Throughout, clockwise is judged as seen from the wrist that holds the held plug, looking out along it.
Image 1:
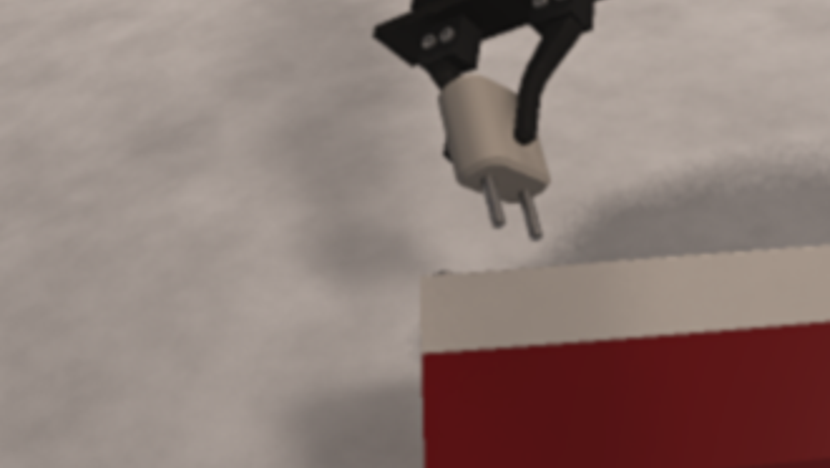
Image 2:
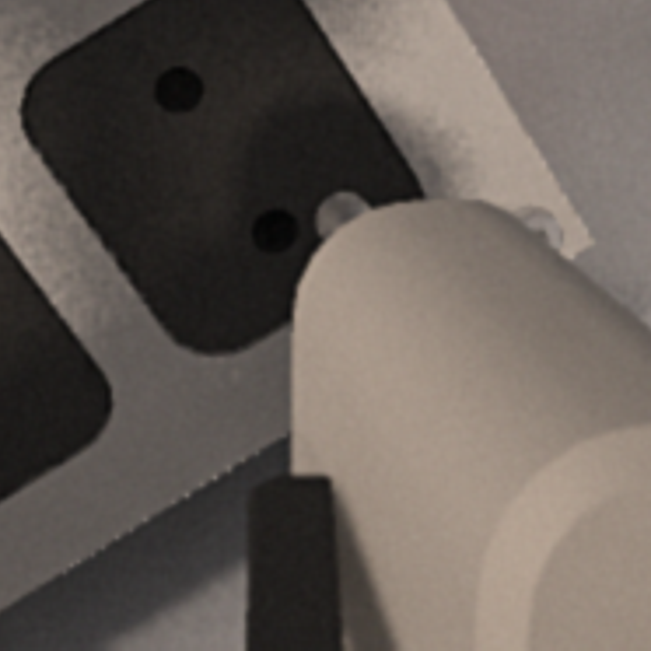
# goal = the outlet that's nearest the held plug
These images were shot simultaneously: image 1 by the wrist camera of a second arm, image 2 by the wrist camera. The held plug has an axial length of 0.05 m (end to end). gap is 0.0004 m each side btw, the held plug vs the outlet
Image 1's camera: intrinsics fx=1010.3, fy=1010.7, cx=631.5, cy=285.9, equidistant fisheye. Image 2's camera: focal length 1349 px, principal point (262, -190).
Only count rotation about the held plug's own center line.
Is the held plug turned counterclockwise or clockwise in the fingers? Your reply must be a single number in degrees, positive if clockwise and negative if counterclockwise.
0
